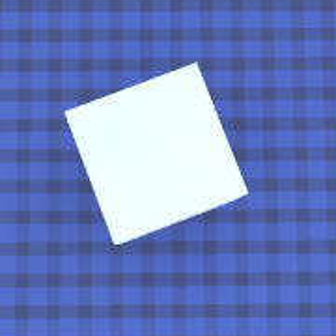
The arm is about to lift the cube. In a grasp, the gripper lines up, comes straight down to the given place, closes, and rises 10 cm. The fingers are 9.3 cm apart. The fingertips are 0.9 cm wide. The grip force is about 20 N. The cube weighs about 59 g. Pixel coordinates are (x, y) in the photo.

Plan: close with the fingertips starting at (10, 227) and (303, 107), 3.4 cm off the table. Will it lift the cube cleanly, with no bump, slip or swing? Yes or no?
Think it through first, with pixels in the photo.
Way in: clear.
The fingers overlap it by 0.6 cm from their tips.
Width at the pads: 4.0 cm
Once gripped, the pads press on it head-on.
Weight: about 59 g
Center of mass: (155, 162), 0.3 cm horizontally from the middle of where it's gripped
The pads can hold that.
Answer: Yes
